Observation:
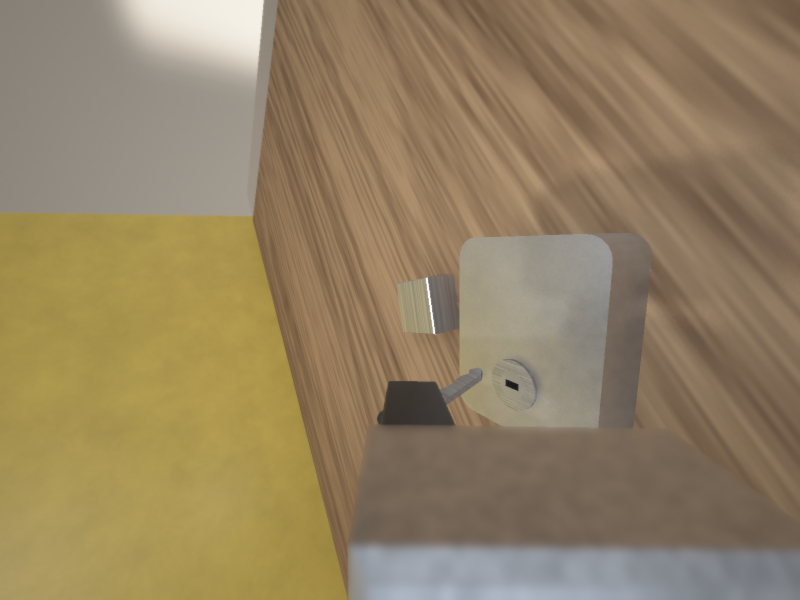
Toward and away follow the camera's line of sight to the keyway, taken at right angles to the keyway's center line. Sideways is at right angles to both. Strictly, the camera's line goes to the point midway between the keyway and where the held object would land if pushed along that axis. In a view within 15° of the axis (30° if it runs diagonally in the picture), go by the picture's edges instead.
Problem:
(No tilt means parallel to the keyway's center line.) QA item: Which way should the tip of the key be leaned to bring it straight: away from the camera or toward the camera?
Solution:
The tip should be leaned 8° away from the camera.
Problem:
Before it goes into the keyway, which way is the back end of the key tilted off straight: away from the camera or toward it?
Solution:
The back end is tilted 8° away from the camera.
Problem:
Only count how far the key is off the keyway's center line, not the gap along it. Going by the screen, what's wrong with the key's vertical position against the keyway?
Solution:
It's high
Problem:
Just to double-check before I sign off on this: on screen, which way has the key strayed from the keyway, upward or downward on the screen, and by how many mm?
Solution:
Upward, 9.3 mm
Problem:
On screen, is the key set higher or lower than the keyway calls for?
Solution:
higher
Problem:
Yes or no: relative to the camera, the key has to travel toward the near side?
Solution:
No
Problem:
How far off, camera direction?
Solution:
4.7 mm too close to the camera.
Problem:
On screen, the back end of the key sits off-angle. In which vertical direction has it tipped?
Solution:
Down
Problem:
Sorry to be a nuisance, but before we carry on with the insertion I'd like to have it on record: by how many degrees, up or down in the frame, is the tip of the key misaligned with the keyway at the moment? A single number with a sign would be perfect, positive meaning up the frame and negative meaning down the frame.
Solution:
+11°
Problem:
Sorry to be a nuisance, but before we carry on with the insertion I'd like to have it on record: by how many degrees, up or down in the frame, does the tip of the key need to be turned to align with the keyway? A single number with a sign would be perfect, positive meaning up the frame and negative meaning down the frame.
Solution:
-11°
